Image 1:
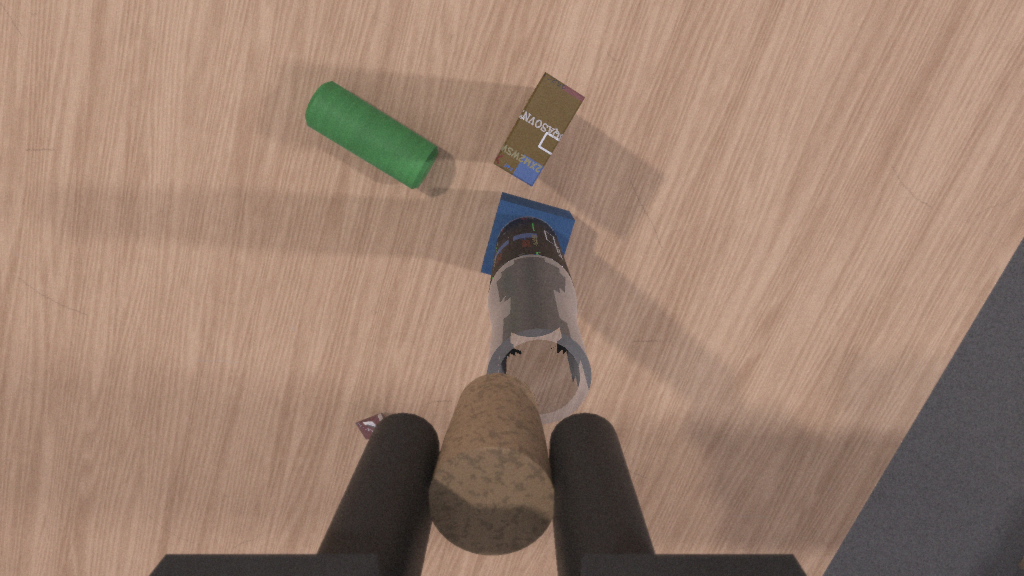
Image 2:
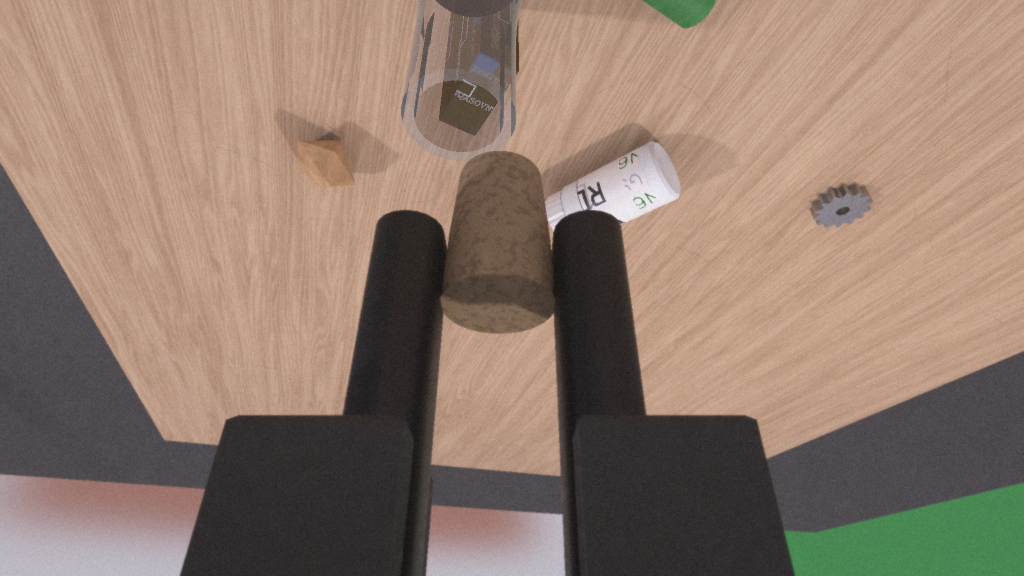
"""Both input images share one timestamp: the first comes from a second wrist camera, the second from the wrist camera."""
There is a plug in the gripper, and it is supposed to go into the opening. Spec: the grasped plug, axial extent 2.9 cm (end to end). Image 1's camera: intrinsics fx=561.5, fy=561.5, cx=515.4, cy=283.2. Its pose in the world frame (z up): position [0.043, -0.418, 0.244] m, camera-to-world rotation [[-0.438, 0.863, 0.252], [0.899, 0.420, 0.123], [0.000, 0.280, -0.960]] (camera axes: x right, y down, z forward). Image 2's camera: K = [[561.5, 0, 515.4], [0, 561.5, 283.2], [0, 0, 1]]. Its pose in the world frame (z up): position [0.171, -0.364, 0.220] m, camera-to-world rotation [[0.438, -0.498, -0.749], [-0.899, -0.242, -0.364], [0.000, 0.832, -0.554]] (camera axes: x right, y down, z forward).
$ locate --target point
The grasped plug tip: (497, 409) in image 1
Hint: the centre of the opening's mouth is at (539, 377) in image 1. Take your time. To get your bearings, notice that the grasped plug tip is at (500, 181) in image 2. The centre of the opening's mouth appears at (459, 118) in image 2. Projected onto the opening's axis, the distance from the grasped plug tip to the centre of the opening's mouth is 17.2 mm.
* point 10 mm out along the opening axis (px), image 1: (540, 398)
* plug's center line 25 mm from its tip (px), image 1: (492, 486)
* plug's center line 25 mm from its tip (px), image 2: (498, 285)
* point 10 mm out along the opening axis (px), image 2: (456, 151)
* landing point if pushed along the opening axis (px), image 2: (501, 123)
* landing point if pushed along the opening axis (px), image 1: (499, 373)
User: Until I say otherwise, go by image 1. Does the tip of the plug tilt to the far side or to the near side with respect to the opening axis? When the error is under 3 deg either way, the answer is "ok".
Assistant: ok
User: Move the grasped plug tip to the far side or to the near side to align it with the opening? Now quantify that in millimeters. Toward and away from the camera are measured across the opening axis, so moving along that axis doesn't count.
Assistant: far side, 1 mm
